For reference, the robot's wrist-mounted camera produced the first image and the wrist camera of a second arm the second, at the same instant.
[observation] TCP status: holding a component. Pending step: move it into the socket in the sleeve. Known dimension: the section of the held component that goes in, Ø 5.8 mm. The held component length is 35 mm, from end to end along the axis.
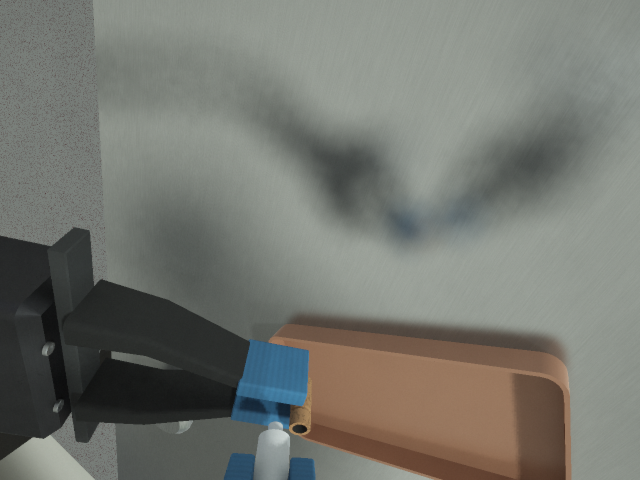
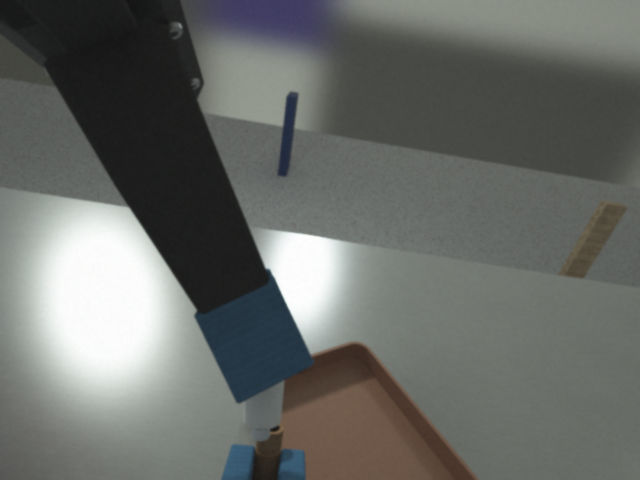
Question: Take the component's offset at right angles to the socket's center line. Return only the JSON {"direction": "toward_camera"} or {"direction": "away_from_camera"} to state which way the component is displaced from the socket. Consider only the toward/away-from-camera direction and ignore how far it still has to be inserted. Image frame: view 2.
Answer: {"direction": "toward_camera"}
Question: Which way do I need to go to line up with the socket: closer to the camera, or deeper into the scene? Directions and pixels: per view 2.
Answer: Deeper into the scene.
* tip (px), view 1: x=275, y=426
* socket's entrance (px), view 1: x=299, y=429
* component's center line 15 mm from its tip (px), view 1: x=271, y=465
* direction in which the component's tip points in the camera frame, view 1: [-0.01, -0.49, 0.87]
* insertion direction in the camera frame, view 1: [0.00, -0.52, 0.86]
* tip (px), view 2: x=260, y=436
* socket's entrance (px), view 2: x=271, y=427
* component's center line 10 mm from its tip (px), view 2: x=263, y=404
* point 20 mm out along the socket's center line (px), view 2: x=278, y=369
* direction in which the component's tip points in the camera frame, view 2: [-0.09, 1.00, -0.01]
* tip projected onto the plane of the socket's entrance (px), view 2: x=259, y=443
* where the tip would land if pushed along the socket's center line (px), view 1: x=276, y=420
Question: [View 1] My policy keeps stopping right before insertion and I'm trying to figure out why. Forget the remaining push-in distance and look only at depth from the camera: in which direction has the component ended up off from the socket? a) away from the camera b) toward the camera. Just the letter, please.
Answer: b
